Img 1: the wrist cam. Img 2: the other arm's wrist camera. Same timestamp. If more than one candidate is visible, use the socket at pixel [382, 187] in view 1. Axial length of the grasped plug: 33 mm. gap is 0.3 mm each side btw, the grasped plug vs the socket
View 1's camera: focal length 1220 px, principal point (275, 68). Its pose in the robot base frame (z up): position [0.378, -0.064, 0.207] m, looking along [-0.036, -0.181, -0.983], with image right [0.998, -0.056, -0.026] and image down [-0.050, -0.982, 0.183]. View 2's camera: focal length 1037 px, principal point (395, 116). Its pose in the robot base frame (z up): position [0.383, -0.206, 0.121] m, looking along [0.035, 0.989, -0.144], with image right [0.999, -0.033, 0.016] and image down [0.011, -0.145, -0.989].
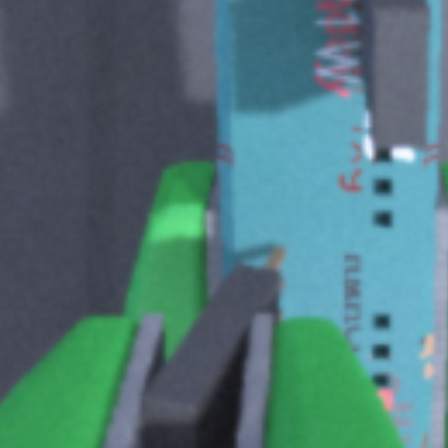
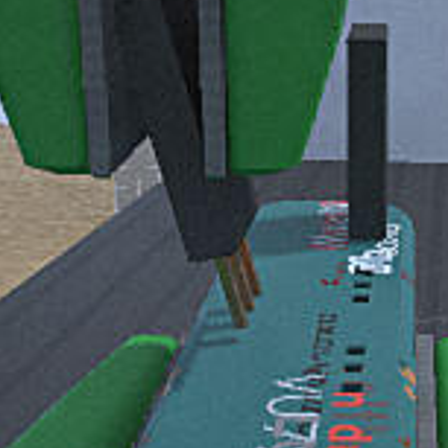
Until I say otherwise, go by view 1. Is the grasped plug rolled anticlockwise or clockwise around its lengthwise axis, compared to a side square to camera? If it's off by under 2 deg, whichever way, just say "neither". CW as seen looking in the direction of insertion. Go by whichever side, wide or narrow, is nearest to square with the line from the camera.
Anticlockwise
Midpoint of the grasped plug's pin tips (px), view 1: (279, 282)
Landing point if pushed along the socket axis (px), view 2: (250, 323)
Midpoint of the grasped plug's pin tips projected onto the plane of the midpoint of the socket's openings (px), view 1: (280, 275)
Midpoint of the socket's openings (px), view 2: (362, 284)
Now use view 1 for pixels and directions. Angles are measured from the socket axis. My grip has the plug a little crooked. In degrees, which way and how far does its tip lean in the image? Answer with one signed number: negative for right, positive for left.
-14°
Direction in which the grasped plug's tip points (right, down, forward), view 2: [0.24, 0.94, 0.25]
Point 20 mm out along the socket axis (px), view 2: (361, 104)
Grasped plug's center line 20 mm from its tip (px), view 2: (191, 119)
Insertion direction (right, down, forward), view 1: [0.04, -0.28, 0.96]
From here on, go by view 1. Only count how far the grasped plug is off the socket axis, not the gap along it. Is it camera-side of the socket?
No.
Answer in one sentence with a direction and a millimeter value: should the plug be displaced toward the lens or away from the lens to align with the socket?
It should be displaced 9.7 mm toward the lens.
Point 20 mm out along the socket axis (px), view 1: (393, 274)
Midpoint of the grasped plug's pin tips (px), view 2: (249, 310)
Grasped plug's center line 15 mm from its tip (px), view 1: (235, 355)
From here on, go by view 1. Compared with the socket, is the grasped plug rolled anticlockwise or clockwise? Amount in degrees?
3 deg clockwise
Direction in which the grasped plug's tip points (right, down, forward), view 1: [0.27, -0.29, 0.92]
